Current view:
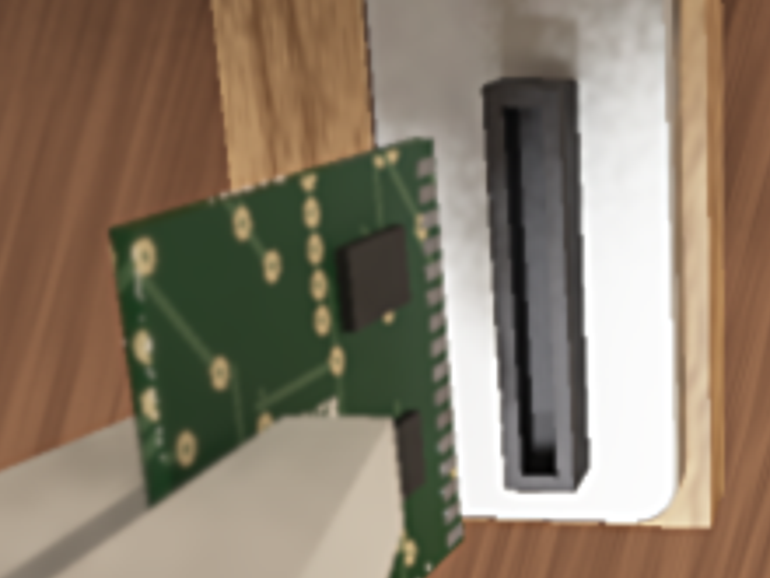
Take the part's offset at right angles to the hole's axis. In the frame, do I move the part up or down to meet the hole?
down
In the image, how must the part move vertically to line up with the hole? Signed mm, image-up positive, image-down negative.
-0.8 mm
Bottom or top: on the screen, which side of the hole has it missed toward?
top
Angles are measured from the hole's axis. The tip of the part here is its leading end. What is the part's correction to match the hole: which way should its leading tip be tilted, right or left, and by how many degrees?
Left, 4 degrees
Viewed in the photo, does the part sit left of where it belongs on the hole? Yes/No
Yes
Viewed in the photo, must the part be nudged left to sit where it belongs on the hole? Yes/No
No
